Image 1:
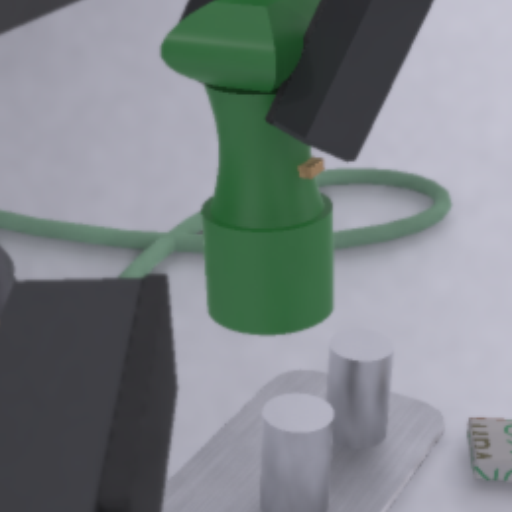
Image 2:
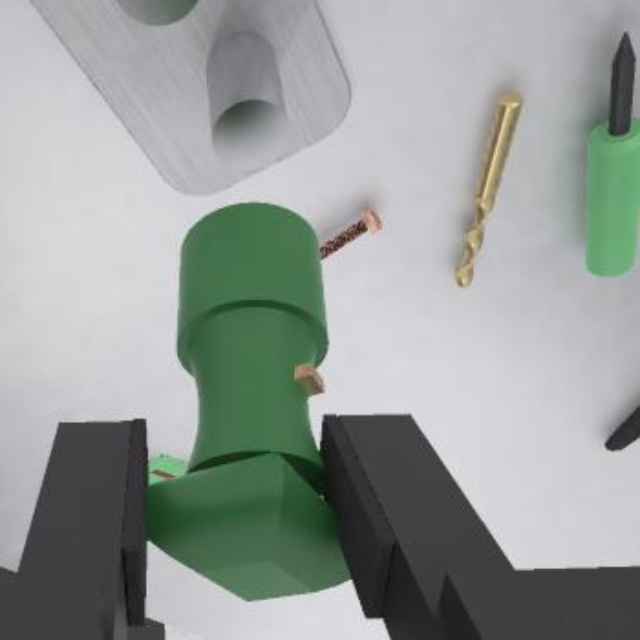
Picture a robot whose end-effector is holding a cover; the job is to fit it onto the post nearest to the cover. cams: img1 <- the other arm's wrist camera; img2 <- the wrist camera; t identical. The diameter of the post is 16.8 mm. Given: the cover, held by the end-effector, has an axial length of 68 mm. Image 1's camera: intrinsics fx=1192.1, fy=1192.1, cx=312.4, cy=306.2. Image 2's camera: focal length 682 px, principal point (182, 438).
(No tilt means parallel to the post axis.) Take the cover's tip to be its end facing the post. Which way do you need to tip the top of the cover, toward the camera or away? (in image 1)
toward

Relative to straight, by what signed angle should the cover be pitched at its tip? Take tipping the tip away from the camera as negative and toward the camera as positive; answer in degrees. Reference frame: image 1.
-2°

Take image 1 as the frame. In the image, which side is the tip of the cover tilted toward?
Right

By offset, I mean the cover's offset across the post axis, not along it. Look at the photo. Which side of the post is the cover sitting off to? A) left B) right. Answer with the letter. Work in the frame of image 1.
A

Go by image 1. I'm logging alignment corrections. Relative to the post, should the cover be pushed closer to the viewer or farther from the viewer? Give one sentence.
It should be pushed farther from the viewer.

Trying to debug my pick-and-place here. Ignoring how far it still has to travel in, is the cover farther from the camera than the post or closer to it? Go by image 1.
Closer
